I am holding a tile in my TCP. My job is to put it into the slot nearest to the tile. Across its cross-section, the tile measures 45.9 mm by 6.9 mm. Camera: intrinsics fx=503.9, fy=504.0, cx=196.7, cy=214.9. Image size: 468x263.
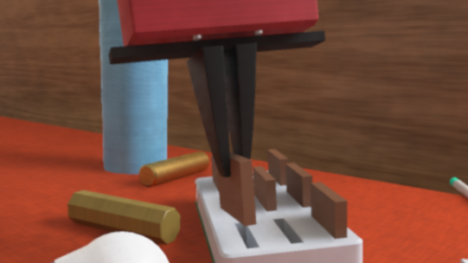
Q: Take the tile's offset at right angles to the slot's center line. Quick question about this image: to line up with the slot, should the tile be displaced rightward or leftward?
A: It should be displaced rightward.

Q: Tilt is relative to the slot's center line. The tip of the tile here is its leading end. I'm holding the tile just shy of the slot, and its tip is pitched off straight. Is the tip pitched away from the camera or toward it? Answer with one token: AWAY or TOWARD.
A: TOWARD

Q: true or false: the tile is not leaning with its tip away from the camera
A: true
